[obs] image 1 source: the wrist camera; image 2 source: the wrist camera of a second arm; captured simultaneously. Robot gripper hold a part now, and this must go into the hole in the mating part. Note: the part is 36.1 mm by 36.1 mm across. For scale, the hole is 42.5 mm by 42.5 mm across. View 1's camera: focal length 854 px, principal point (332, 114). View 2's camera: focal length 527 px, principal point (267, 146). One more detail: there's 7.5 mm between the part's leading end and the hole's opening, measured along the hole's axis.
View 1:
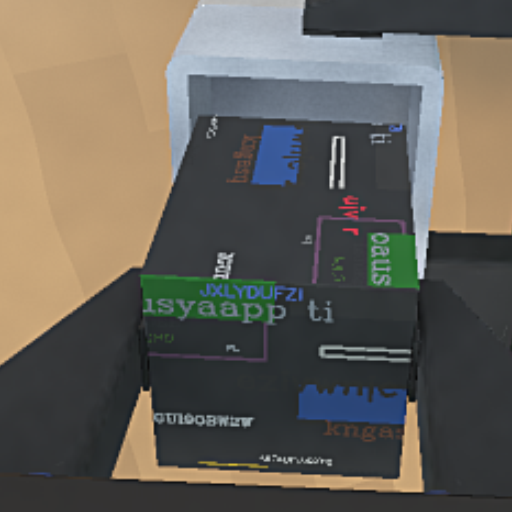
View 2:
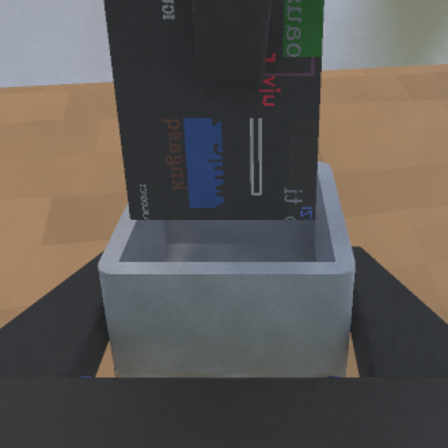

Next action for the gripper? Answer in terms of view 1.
It's lined up and straight, so slide it straight in.
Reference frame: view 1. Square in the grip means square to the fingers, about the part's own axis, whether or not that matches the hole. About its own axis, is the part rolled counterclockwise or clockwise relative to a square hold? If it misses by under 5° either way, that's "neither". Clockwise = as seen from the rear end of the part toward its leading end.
neither
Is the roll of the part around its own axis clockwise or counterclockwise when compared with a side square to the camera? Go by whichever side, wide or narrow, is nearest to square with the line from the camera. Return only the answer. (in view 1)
Counterclockwise
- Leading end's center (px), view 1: (300, 205)
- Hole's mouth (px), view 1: (302, 179)
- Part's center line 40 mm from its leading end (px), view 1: (281, 363)
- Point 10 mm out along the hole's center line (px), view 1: (299, 209)
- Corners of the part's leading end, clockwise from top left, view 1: (198, 114), (405, 124), (391, 287), (205, 277)
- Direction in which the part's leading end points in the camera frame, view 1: [0.03, -0.47, 0.88]
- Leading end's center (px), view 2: (229, 178)
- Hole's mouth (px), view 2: (233, 207)
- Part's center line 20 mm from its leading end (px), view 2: (226, 94)
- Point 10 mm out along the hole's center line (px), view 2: (232, 168)
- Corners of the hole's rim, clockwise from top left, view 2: (159, 167), (317, 167), (335, 262), (118, 262)
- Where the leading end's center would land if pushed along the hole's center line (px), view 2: (229, 207)
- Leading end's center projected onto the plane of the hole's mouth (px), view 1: (302, 183)
